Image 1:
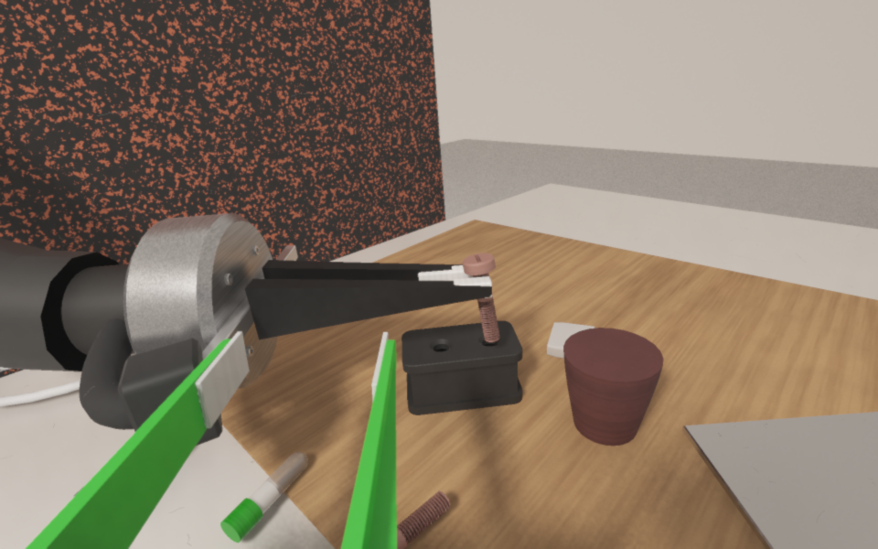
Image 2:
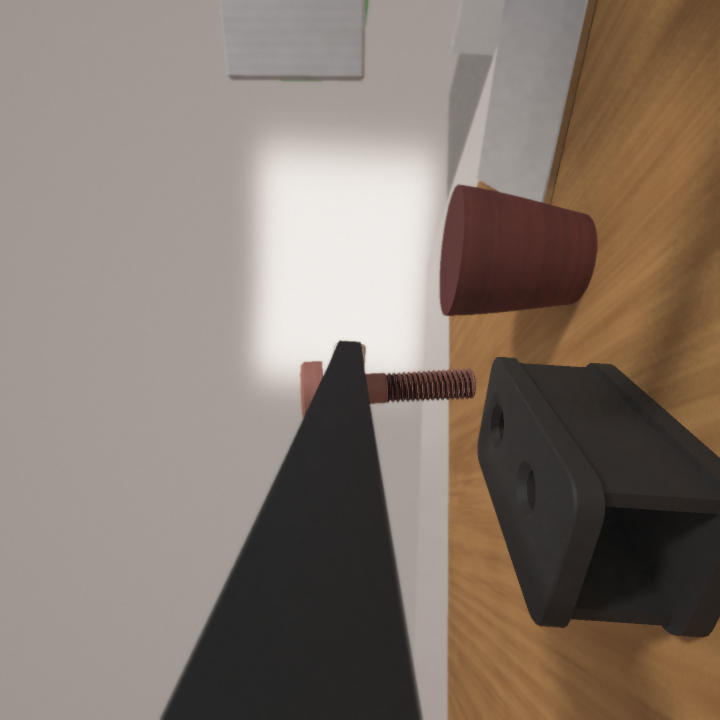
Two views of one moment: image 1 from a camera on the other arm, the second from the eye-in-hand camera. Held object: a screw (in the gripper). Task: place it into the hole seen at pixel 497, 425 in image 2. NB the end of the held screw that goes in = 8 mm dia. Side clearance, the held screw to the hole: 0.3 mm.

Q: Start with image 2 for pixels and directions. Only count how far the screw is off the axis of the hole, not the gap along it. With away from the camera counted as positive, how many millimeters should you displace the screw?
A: 6.4 mm
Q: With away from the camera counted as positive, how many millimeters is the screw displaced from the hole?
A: -6.4 mm
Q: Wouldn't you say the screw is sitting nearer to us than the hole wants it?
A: Yes
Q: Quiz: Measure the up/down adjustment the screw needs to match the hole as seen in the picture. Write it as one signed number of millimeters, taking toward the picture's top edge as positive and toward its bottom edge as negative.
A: -10.6 mm
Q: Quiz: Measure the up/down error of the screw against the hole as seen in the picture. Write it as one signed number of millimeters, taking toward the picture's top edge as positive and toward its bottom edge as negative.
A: +10.6 mm
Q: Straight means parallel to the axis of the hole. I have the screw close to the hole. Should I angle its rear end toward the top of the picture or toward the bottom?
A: Top
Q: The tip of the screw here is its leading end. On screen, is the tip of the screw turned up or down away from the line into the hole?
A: up
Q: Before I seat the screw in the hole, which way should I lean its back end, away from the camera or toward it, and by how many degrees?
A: Away from the camera, by 4 degrees.
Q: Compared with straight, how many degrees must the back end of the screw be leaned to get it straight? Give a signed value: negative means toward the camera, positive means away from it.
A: +4°
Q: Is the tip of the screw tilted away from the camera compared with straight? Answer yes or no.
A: yes
